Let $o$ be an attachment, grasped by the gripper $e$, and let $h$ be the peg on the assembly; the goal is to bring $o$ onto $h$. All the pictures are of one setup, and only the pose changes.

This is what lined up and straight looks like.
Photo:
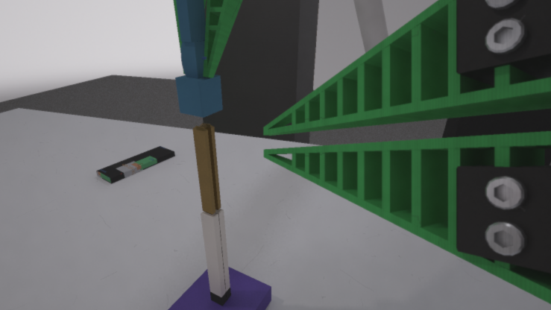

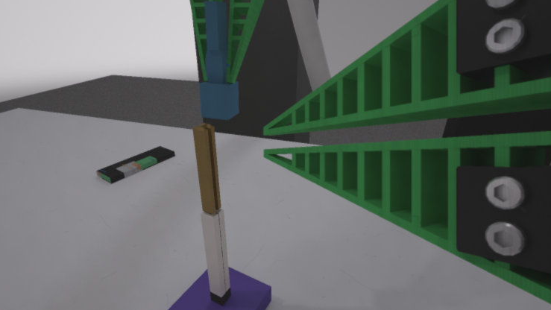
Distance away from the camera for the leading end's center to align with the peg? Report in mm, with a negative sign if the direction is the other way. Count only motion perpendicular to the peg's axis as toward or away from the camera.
-8
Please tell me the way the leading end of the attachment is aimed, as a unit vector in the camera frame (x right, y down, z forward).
[-0.02, 0.92, 0.40]
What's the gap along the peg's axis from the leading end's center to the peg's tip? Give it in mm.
3 mm

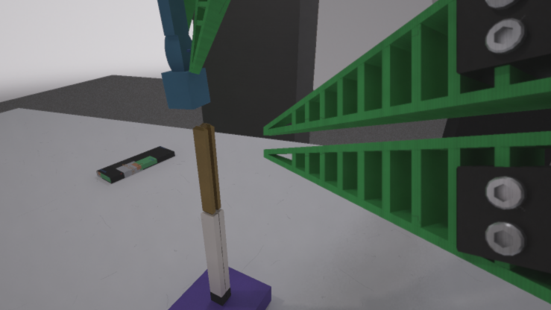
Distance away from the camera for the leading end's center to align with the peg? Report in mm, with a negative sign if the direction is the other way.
-4
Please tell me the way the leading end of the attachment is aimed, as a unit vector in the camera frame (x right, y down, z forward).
[0.07, 0.91, 0.42]
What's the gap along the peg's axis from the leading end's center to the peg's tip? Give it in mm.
11 mm

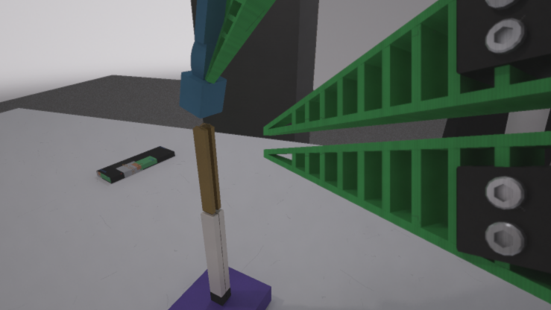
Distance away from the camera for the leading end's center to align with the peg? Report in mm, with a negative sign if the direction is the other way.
0
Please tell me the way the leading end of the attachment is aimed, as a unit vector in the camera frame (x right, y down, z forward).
[-0.22, 0.81, 0.54]
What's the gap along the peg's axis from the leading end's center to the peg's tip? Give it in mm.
10 mm
